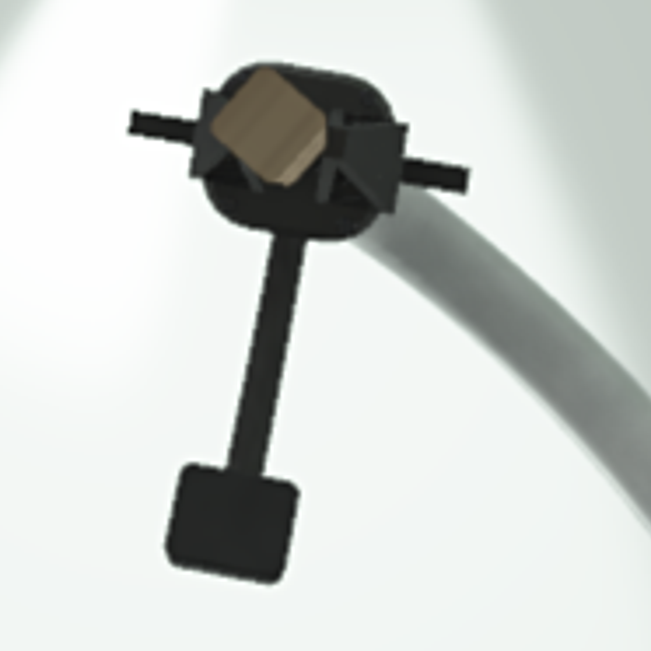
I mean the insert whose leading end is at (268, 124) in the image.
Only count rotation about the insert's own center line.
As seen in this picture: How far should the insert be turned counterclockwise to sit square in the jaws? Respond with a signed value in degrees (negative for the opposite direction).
31.8
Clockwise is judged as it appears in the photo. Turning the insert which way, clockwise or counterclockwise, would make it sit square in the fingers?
counterclockwise
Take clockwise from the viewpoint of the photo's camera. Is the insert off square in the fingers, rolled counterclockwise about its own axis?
no
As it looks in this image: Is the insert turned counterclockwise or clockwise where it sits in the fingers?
clockwise
